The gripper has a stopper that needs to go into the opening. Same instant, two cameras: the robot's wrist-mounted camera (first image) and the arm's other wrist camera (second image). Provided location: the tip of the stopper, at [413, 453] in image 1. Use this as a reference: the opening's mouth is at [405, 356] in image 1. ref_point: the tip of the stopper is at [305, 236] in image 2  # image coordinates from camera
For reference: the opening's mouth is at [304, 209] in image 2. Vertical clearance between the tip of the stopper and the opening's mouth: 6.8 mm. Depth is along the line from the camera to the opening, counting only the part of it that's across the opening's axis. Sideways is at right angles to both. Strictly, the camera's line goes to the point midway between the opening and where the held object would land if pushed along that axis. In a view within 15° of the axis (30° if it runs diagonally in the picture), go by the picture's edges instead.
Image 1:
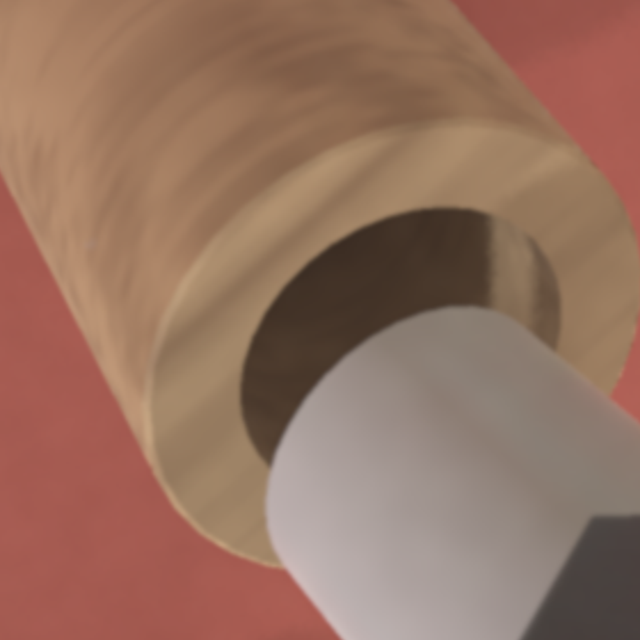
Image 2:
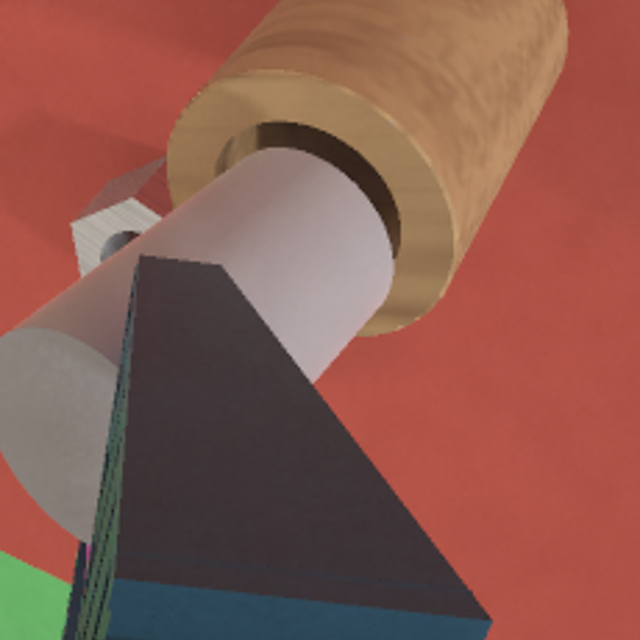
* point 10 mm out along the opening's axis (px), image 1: [463, 442]
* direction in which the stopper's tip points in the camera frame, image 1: [-0.58, -0.40, 0.71]
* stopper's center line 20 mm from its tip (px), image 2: [202, 331]
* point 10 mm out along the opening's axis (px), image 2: [269, 258]
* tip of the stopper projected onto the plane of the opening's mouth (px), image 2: [327, 203]
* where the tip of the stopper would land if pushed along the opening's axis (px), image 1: [375, 394]
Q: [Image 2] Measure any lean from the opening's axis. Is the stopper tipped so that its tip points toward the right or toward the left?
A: Its tip points toward the right.
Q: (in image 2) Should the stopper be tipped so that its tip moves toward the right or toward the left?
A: Its tip should move toward the left.
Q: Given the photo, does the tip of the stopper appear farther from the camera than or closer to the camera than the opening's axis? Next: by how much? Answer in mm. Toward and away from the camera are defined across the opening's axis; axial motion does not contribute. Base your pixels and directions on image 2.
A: 2.8 mm closer
